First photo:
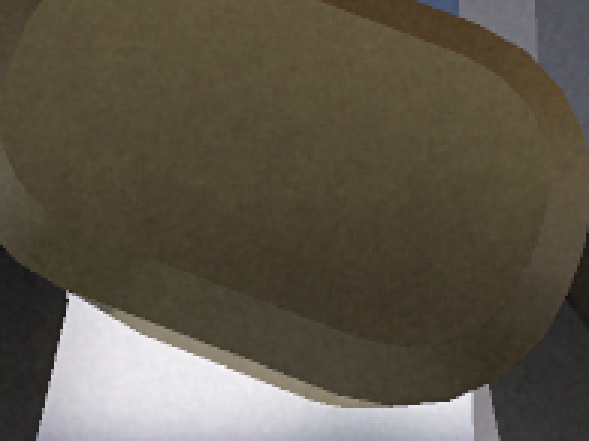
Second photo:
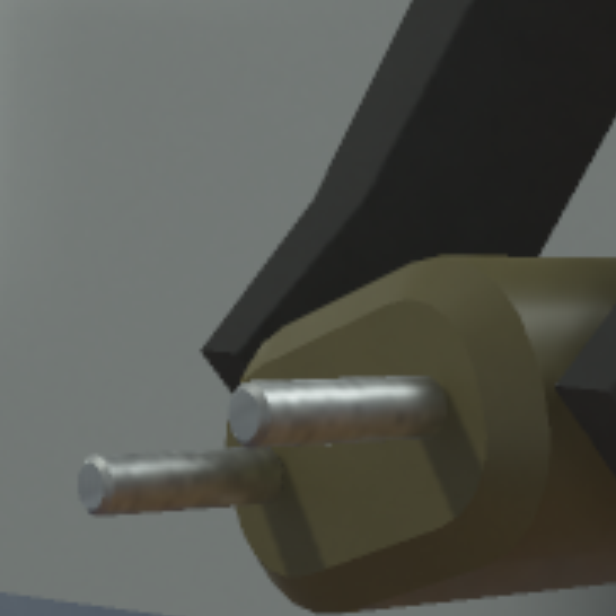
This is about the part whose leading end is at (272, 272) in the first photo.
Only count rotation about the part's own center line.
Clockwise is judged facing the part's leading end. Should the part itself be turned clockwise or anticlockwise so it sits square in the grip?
Clockwise

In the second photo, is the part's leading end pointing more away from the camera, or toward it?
Toward

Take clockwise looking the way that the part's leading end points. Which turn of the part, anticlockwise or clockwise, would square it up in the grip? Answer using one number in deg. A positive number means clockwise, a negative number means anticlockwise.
-20

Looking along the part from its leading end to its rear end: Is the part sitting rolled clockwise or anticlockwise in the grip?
Anticlockwise
